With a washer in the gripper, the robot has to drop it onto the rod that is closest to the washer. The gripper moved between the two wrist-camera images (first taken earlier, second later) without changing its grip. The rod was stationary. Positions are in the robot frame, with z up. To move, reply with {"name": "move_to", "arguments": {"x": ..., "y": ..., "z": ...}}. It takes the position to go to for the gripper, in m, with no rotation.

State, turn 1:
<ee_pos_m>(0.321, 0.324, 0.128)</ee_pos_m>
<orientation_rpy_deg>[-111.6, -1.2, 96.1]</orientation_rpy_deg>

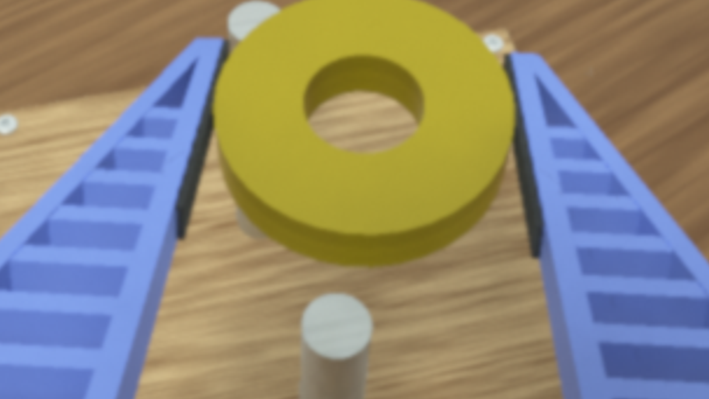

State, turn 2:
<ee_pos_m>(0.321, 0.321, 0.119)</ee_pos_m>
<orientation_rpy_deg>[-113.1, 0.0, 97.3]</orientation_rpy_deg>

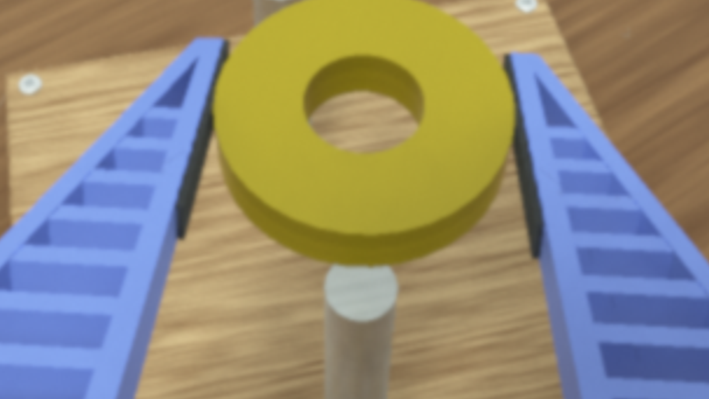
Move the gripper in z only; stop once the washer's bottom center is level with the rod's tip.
{"name": "move_to", "arguments": {"x": 0.321, "y": 0.321, "z": 0.084}}
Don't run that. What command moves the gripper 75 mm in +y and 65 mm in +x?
{"name": "move_to", "arguments": {"x": 0.386, "y": 0.396, "z": 0.119}}
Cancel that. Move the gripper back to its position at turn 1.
{"name": "move_to", "arguments": {"x": 0.321, "y": 0.324, "z": 0.128}}
